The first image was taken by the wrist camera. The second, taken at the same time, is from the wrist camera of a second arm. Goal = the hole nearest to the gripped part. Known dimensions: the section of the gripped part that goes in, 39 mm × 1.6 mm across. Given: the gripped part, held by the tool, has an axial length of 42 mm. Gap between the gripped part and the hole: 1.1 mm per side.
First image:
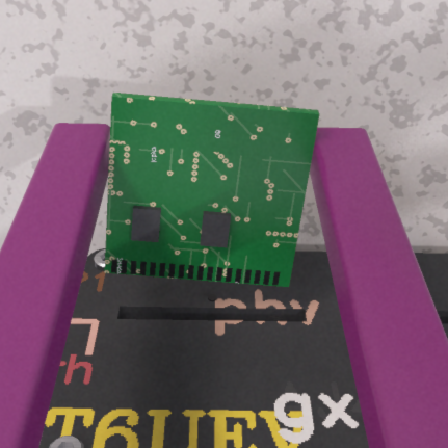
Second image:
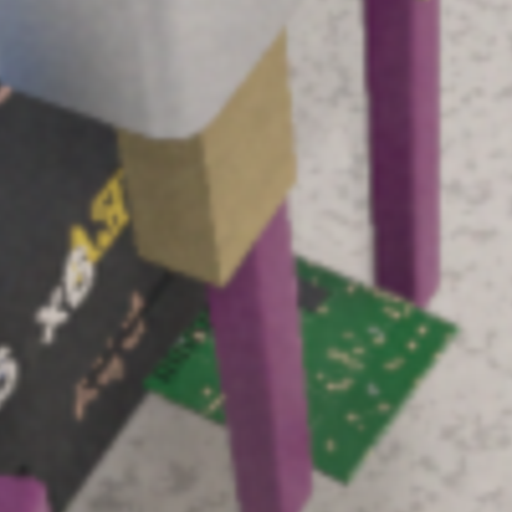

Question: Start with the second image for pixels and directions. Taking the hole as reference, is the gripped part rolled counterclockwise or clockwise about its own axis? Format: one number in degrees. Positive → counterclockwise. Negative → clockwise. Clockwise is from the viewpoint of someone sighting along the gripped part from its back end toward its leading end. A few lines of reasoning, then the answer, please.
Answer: Across its leading end, its midline runs from (142, 386) to (263, 242)
Matched to the hole, that would run from (142, 386) to (263, 242)
So it's rolled about 0°
=> 0
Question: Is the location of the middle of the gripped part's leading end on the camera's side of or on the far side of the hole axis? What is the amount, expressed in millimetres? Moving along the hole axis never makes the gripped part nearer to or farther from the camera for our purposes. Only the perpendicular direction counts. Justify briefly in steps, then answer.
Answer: The second image: leading end at (205, 312), hole at (143, 309)
The first image: leading end at (197, 278), hole at (212, 313)
Let g be the gap along the axis, d the offset away from the second image's camera, and s the offset downward in the second image
s ≈ -3.5 mm
In the second image it looks 10.4 mm out along the axis: 0.91 g + 0.41 d = 10.4
In the first image it looks -3.4 mm across the axis (right is positive): -0.57 d + 0.82 s = -3.4
Solving: g = 11.0 mm, d = 0.9 mm
=> far side, 0.9 mm
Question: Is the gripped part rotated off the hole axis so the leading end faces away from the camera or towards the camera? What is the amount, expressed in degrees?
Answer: away, 2 deg
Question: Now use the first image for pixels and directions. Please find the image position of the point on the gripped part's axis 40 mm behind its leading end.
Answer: (215, 112)
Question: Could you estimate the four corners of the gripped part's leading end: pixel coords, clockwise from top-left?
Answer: (105, 268), (287, 282), (288, 287), (104, 273)
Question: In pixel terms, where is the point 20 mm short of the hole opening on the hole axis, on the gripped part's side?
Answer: (213, 240)
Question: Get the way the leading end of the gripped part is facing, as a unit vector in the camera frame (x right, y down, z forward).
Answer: [-0.10, 0.91, 0.40]
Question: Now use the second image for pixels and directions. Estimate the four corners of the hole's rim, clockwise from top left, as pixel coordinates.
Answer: (199, 226), (200, 240), (85, 397), (82, 384)
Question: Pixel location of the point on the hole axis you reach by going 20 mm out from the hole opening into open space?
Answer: (240, 345)
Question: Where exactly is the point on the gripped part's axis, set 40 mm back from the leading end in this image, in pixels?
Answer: (396, 399)
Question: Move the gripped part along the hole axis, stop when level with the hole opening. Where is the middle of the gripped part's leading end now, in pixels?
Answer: (152, 292)
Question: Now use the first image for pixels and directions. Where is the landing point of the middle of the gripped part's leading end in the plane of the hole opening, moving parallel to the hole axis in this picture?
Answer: (196, 317)
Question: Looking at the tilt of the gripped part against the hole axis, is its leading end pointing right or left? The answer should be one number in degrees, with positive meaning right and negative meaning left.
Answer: -4
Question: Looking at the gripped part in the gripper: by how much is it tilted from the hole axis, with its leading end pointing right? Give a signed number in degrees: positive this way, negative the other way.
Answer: -4
